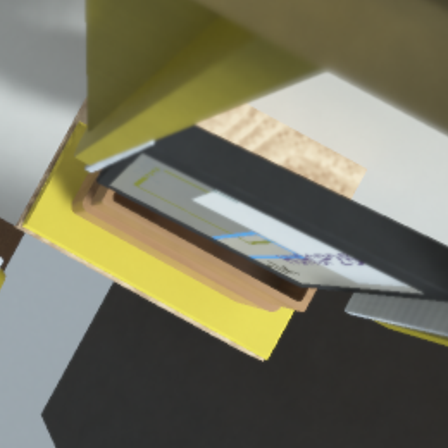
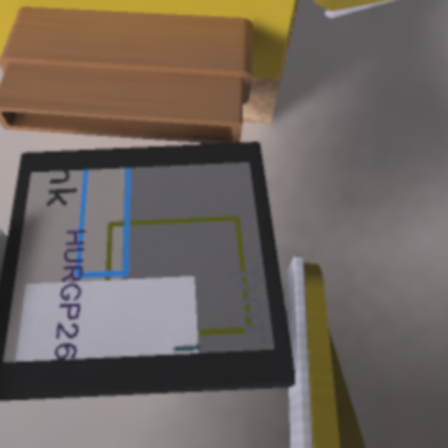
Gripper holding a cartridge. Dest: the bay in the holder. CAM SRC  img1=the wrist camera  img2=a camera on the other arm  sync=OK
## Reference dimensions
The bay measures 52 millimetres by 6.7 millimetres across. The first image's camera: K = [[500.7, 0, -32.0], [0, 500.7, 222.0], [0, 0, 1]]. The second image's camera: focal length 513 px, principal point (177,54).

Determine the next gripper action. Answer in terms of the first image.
Swing the cartridge's rear end 3° toward the bottom of the picture and 7° further from the camera, pivoting on its leading end. Shift the cartridge 4.1 mm toward the bottom of the picture and 5.0 mm further from the camera. Then push it straight in.

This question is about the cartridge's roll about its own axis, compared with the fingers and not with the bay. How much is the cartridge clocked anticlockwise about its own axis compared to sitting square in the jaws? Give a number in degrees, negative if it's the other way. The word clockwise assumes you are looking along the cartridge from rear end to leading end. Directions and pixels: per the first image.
0
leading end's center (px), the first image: (201,222)
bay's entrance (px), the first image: (212,239)
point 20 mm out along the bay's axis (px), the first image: (259,241)
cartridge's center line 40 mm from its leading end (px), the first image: (290,202)
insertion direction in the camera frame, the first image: [0.01, 0.01, 1.00]
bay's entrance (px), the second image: (116,126)
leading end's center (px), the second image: (141,152)
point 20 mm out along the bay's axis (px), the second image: (100,213)
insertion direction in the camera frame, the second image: [0.09, -0.79, 0.61]
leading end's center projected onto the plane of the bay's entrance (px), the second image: (144,131)
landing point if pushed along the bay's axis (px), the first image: (191,222)
